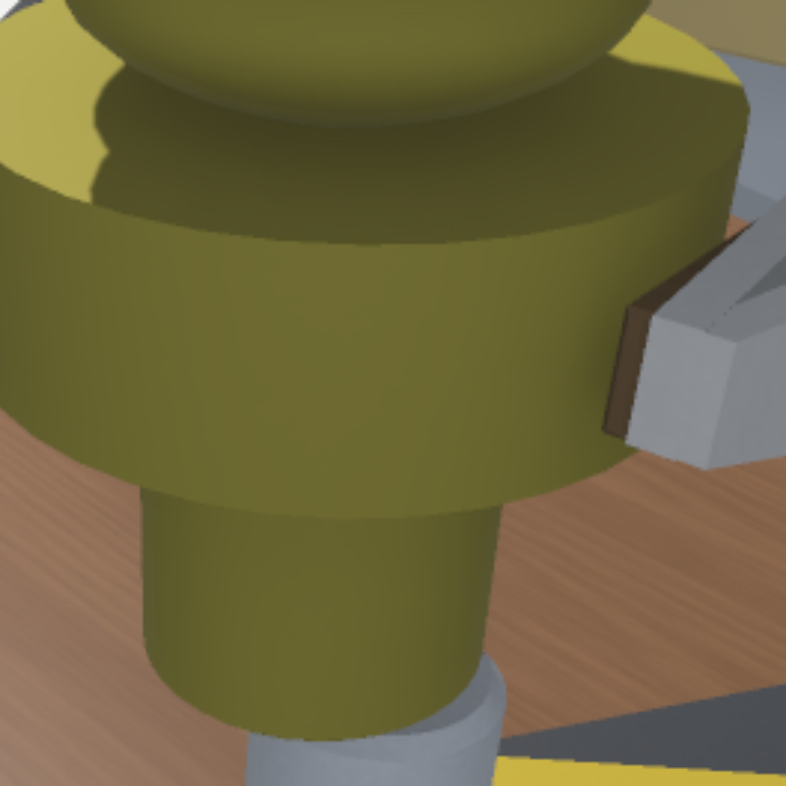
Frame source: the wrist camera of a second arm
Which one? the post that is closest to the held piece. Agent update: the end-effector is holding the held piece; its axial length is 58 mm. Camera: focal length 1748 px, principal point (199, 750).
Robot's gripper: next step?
Swing the held piece's tail end 2 deg away from the camera, pivoting on its bottom. Move the held piece 4.7 mm right. Then guide it straight on.
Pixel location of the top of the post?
(380, 668)
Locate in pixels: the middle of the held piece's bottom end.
(312, 636)
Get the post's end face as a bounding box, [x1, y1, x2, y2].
[271, 607, 490, 734]
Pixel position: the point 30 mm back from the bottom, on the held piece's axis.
(337, 192)
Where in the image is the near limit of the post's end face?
(375, 734)
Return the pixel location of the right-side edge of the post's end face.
(491, 678)
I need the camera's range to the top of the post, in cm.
11.6 cm
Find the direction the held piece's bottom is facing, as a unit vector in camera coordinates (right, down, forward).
[-0.01, 0.76, 0.65]
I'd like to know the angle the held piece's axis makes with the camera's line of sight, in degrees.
54 deg
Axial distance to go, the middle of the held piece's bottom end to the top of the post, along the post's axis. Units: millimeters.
2.0 mm
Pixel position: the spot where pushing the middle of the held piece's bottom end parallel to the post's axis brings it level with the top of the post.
(310, 660)
